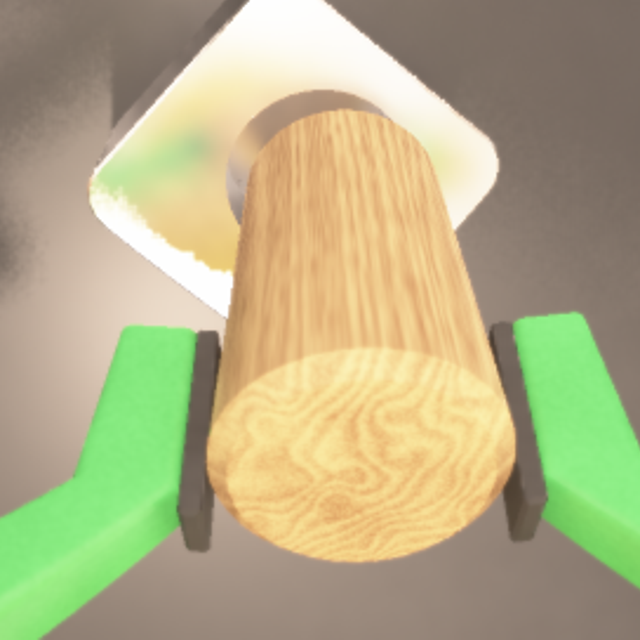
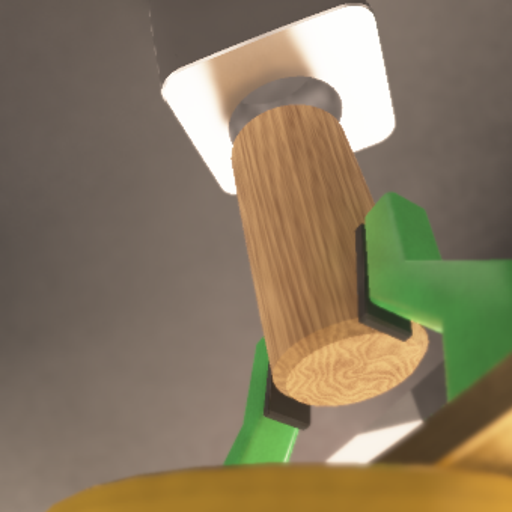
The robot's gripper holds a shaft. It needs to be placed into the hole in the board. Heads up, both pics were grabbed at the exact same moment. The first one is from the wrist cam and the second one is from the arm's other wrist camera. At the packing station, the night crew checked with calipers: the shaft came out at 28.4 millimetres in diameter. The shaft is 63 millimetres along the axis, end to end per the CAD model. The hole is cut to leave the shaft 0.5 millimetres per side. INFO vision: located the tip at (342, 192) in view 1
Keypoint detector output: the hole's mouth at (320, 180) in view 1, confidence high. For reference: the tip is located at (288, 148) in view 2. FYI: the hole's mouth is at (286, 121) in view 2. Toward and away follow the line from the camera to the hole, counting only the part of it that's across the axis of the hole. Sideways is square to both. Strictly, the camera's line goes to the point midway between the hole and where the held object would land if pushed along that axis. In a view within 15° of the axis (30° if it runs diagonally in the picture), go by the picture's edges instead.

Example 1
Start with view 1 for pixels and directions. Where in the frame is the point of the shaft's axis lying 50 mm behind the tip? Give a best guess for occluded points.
(357, 398)
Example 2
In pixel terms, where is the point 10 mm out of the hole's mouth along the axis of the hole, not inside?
(327, 199)
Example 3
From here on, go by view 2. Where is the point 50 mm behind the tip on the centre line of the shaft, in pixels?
(337, 315)
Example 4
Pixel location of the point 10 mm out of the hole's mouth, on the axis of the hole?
(297, 150)
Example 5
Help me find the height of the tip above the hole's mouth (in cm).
0.68 cm
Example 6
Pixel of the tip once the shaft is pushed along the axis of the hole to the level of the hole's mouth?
(281, 128)
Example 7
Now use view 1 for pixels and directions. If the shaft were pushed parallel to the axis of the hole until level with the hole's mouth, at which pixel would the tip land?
(336, 179)
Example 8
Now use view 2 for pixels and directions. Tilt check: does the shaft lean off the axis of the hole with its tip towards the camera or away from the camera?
Away
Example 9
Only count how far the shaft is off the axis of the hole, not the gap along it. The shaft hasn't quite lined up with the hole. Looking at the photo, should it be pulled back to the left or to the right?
It should be pulled back to the right.
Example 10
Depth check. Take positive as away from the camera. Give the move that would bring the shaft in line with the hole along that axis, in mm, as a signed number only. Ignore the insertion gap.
-1.7
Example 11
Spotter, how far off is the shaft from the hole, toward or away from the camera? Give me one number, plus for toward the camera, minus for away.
-1.7 mm
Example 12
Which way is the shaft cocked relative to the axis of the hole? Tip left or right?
Right
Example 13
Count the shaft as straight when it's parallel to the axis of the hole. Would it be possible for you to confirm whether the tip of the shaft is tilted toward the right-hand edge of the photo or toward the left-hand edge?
It is tilted toward the right-hand edge.
